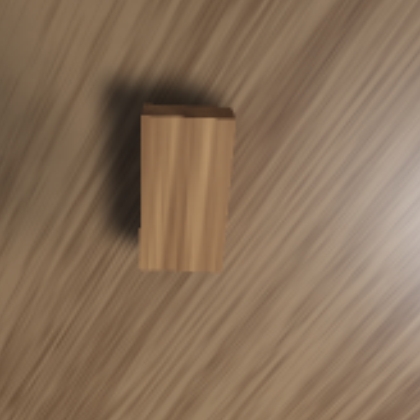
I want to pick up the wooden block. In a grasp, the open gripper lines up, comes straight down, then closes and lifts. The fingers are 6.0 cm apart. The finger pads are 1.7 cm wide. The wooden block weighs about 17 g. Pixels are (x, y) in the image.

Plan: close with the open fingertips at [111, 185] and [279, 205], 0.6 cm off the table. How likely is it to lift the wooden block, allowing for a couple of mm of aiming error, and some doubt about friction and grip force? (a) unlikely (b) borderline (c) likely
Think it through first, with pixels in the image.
Way in: clear.
The fingers overlap it by 1.3 cm from their tips.
Width at the pads: 2.9 cm
Once gripped, the pads press on it head-on.
Weight: about 17 g
Center of mass: [184, 190], 0.2 cm horizontally from the middle of where it's gripped
The pads can hold that.
Answer: c
